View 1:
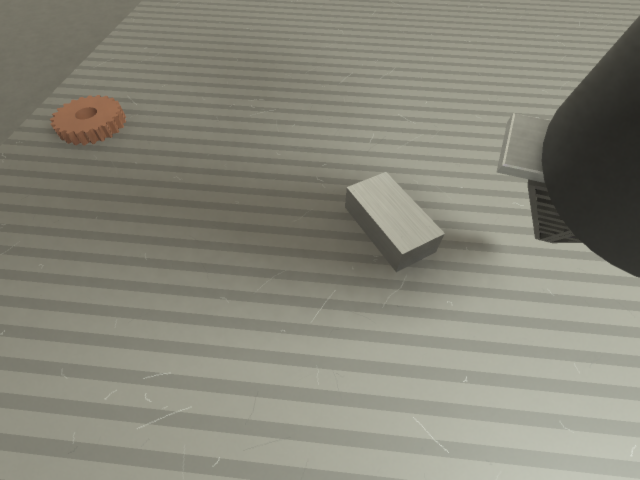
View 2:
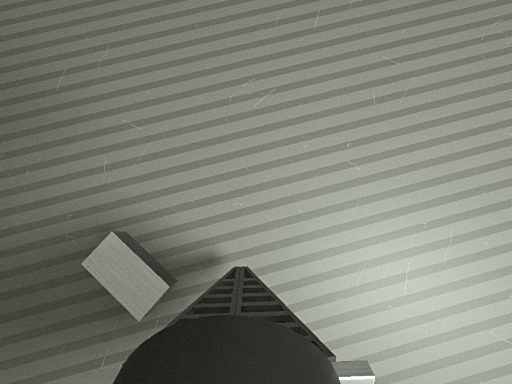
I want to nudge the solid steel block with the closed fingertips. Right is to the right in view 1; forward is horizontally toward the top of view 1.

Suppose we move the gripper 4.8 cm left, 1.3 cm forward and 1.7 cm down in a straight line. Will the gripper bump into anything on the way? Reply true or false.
true
